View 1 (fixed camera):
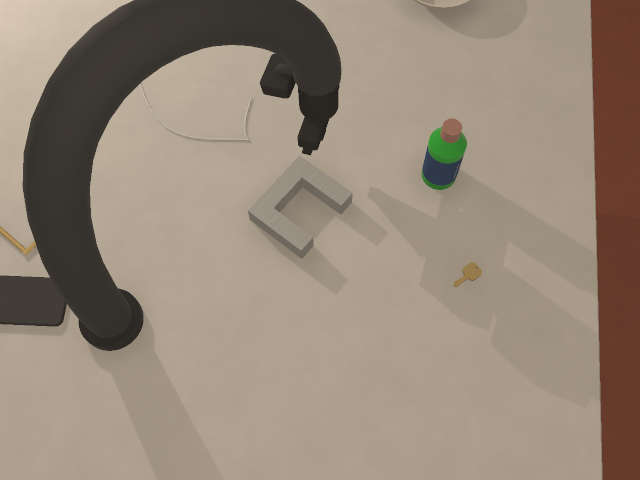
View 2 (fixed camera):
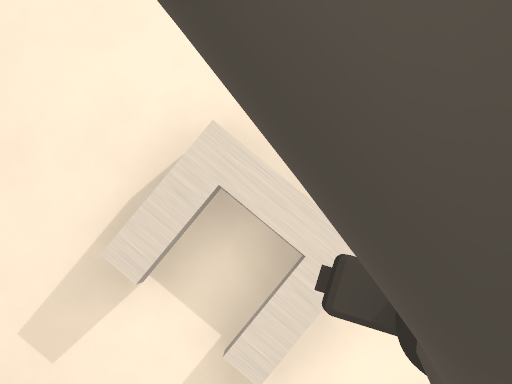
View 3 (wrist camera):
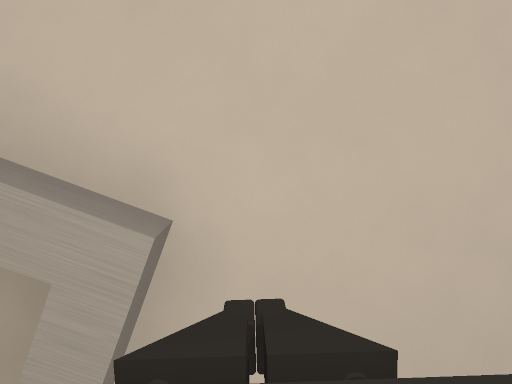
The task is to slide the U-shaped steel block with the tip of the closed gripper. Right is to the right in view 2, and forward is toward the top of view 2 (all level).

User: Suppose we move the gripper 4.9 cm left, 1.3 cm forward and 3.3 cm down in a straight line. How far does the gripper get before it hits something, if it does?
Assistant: About 3.8 cm
